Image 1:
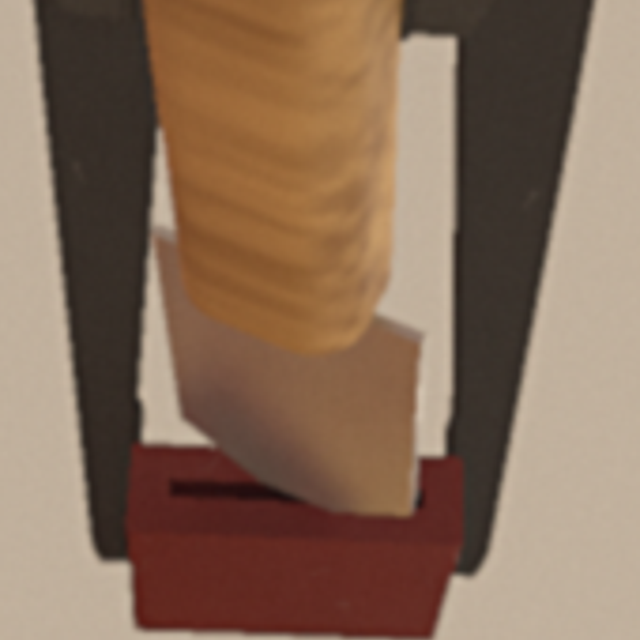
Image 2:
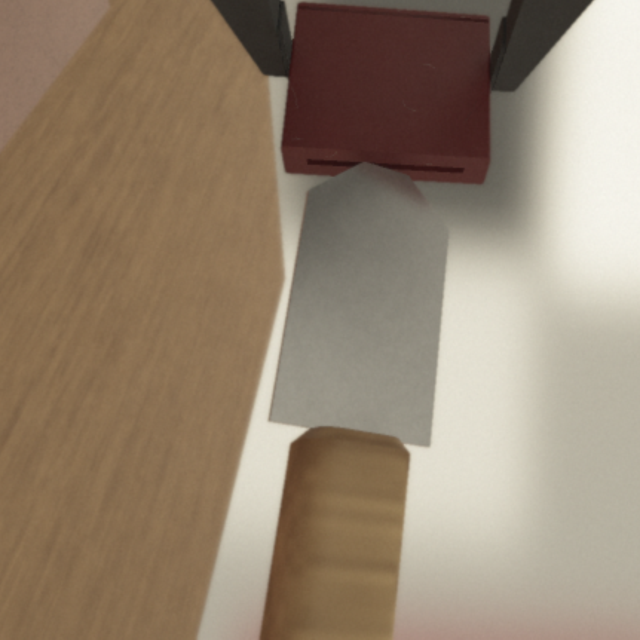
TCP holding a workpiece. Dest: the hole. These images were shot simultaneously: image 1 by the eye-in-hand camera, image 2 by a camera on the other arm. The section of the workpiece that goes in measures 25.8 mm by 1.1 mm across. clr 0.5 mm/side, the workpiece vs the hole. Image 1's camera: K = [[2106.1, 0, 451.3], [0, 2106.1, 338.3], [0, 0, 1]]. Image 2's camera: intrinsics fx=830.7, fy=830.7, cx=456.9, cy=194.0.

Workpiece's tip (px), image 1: (297, 494)
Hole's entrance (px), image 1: (297, 493)
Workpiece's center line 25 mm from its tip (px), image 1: (292, 385)
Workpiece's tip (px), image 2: (386, 169)
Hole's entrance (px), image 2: (386, 166)
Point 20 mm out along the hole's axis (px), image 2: (380, 276)
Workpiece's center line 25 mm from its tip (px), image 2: (368, 309)
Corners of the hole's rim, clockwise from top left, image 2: (306, 159), (464, 168), (463, 173), (307, 164)
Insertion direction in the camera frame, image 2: [0.01, -0.91, 0.42]
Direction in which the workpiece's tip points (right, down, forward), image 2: [0.08, -0.90, 0.43]
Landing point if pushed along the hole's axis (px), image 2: (386, 166)
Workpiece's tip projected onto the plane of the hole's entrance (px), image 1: (297, 495)

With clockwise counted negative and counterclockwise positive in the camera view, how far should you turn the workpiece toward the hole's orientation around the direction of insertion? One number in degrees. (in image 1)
+24°

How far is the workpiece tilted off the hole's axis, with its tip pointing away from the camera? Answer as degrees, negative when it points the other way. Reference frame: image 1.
0

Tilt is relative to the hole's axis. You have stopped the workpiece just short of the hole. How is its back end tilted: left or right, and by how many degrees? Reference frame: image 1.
Left, 4°

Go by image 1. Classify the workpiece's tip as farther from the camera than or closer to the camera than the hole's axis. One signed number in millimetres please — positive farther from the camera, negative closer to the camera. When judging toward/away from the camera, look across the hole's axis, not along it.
0

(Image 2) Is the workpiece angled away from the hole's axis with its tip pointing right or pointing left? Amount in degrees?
4° right

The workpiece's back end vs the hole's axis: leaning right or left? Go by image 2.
Left
